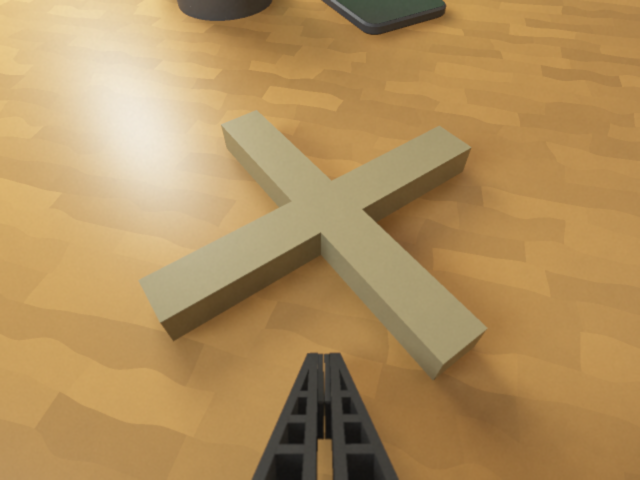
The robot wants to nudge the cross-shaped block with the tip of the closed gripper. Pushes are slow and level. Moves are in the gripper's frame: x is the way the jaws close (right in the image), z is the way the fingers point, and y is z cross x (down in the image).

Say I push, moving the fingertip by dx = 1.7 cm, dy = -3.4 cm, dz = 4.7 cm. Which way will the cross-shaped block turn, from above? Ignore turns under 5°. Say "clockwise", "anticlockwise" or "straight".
anticlockwise
